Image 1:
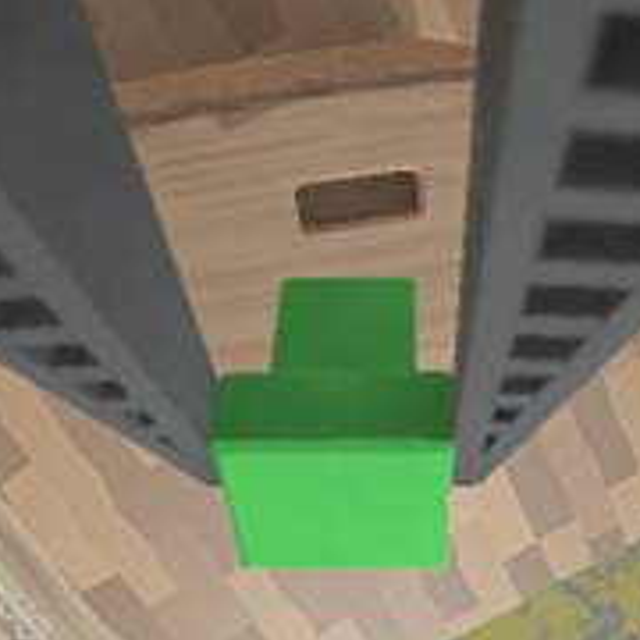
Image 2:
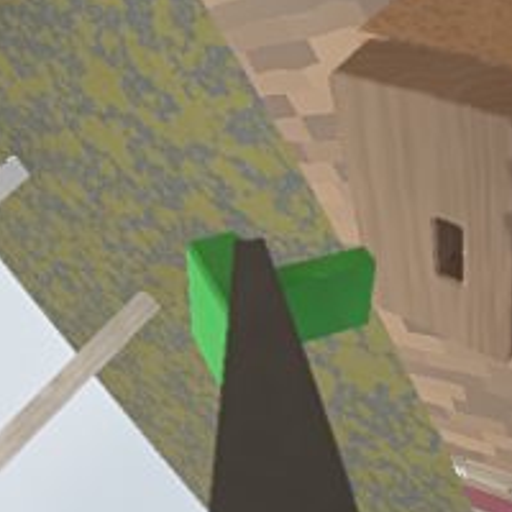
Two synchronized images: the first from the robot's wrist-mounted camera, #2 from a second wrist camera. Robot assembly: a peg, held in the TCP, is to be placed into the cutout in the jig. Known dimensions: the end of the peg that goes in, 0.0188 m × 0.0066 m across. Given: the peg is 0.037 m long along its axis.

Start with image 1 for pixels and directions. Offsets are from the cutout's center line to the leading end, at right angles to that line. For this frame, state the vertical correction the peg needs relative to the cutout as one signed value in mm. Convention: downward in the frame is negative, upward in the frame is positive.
+8.5 mm

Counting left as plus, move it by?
-6.2 mm

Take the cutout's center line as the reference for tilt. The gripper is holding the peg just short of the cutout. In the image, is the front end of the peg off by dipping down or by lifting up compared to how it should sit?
up

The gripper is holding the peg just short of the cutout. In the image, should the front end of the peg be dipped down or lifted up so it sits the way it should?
down

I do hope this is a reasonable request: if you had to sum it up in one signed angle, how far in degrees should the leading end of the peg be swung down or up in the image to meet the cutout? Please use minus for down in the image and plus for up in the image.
-28°

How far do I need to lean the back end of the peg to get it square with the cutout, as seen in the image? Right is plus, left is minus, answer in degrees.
13°
